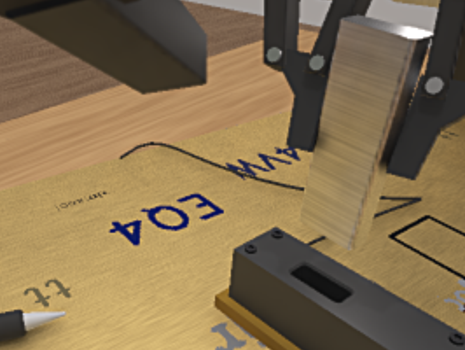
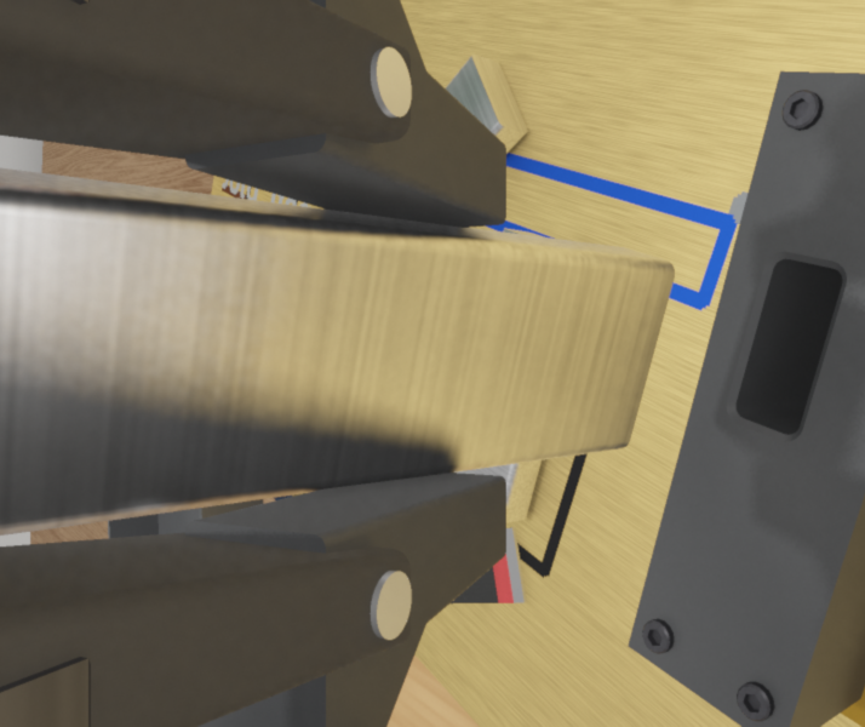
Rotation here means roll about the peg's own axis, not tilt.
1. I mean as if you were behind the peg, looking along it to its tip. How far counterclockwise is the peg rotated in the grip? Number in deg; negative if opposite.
-19
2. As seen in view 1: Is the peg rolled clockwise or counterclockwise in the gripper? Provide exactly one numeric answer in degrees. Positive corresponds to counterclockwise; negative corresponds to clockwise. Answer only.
-19
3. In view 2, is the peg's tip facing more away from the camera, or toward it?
Away
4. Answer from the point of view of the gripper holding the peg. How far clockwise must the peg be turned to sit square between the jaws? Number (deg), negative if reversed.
-19
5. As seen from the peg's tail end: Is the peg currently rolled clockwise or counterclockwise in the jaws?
Clockwise
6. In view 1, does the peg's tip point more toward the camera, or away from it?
Away
